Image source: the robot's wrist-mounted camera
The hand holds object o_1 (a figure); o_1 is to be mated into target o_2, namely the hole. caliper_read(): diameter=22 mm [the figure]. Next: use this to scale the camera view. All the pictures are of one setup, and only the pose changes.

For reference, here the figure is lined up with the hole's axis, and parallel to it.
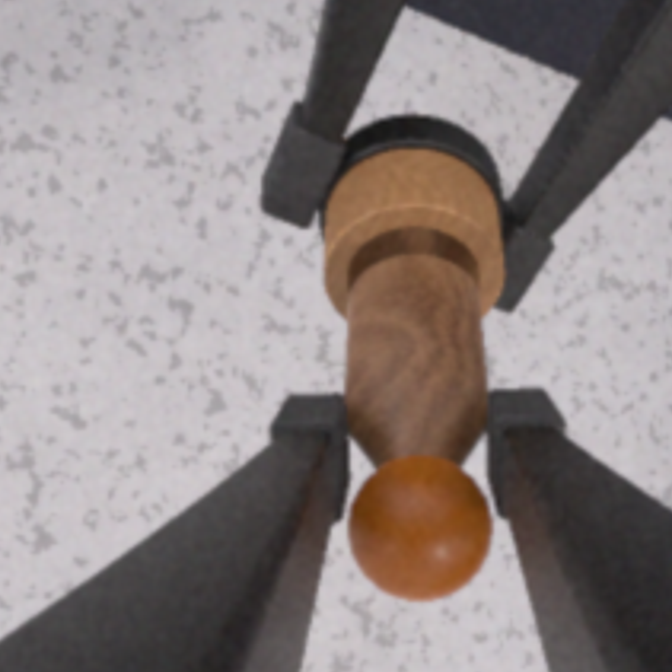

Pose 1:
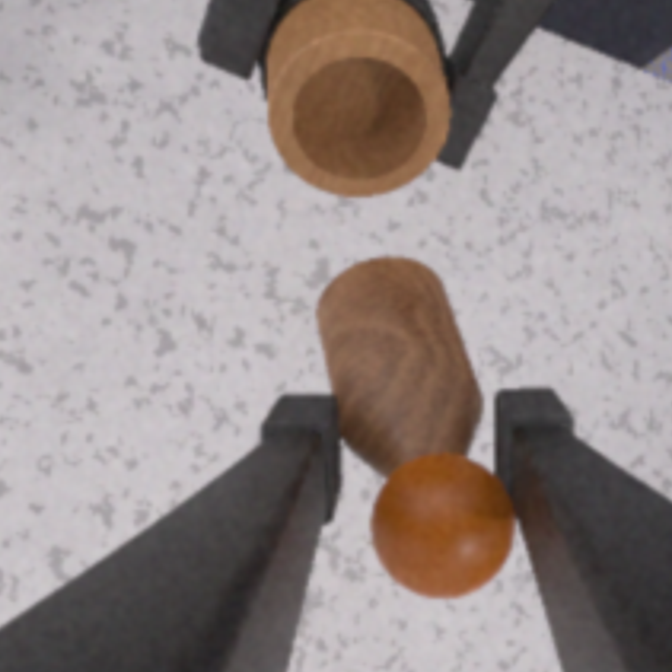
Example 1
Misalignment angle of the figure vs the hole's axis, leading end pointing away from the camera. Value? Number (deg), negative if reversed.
0
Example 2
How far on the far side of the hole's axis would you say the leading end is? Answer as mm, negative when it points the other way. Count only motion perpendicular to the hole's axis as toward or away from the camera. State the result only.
16.8
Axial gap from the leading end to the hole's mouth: 27.7 mm

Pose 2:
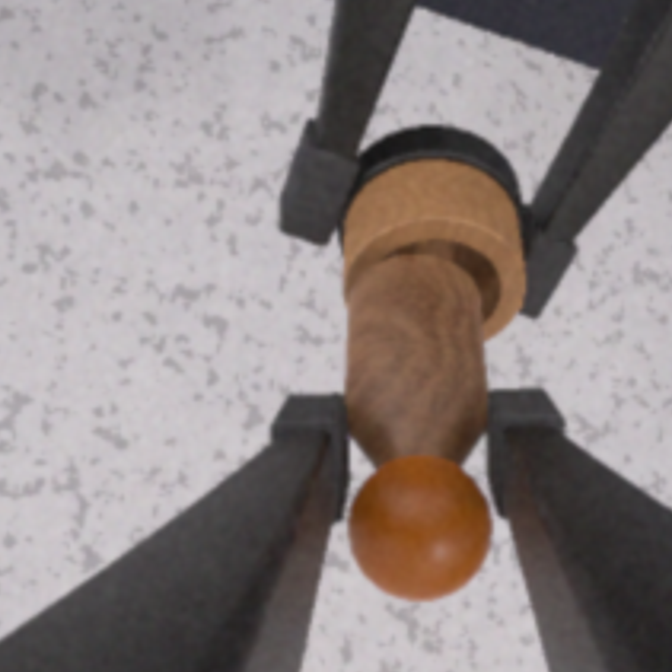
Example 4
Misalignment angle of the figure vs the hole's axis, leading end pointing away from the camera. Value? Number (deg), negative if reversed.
0
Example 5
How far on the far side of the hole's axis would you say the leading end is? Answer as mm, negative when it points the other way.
-0.5
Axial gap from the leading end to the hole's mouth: 3.1 mm

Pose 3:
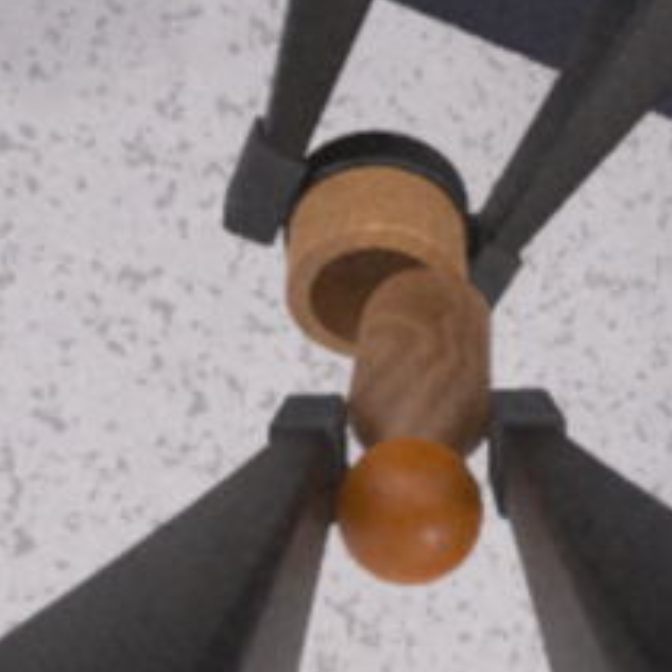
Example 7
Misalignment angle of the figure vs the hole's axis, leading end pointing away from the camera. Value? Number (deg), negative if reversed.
11
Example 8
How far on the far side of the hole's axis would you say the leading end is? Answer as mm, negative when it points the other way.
3.3
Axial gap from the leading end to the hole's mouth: 2.3 mm

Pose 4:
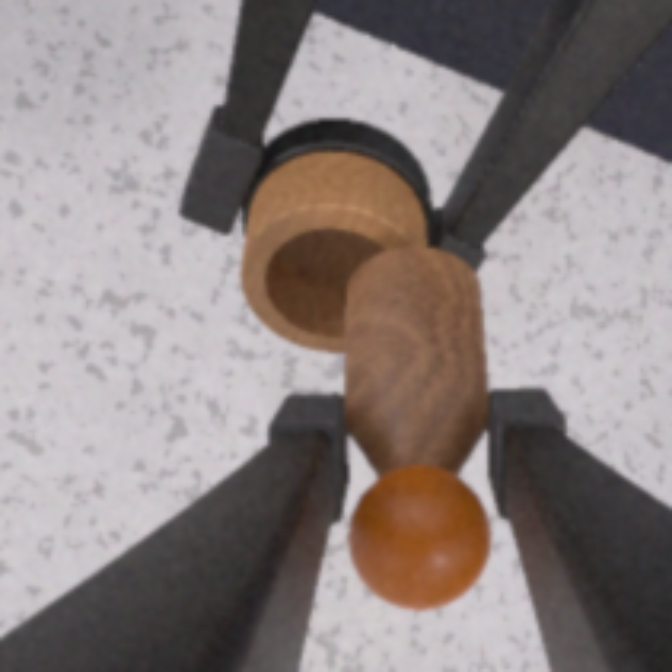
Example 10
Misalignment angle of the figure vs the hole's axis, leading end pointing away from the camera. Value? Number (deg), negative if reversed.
-9
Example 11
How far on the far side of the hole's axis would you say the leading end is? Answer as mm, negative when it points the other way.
-1.6
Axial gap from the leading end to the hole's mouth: 3.0 mm

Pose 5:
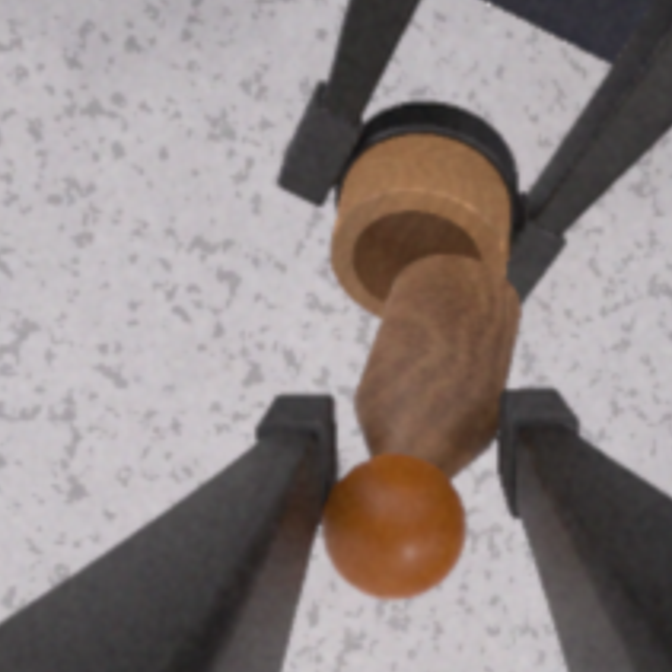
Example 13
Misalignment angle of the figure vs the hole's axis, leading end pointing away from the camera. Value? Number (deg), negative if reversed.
-1
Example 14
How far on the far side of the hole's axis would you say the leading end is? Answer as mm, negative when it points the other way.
-1.1
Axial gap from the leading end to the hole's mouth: 10.0 mm

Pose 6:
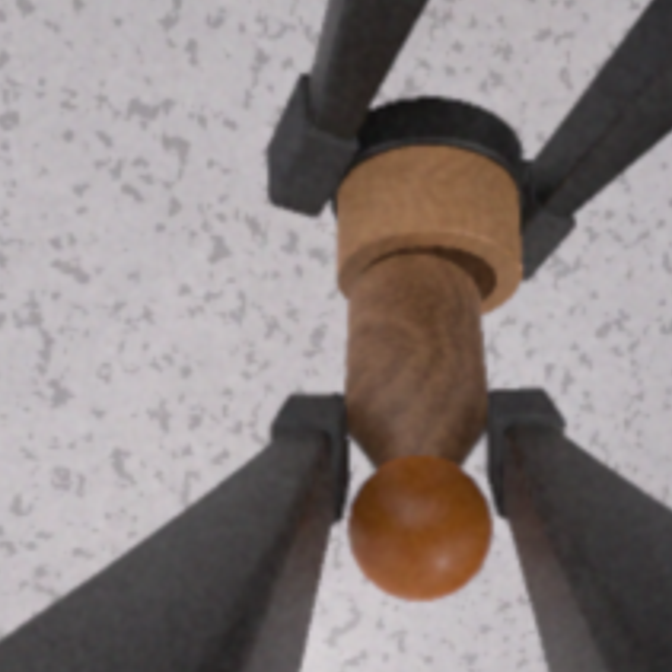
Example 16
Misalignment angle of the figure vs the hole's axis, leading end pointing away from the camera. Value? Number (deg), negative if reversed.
18
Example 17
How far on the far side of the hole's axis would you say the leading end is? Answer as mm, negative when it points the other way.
1.0
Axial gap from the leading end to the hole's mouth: 3.4 mm

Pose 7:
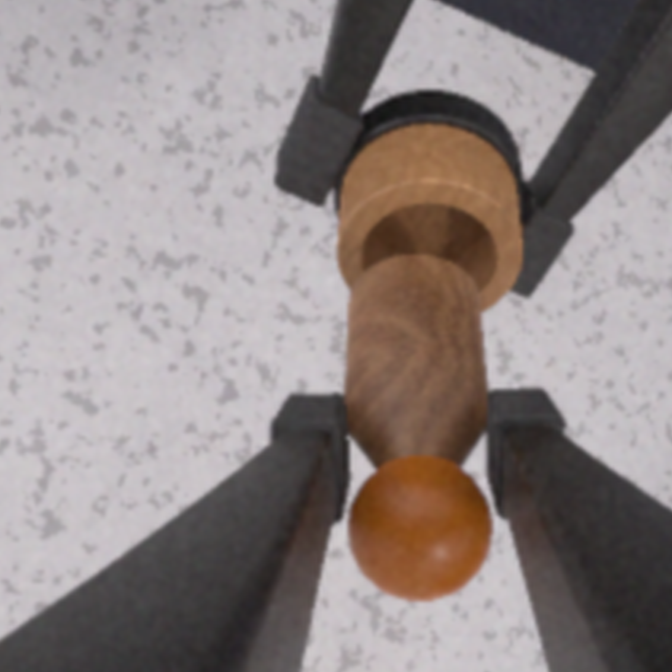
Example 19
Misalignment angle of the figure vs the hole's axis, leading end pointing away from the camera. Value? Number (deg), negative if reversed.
0
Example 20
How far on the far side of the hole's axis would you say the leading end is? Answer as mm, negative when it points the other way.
4.5
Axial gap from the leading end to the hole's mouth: 5.9 mm
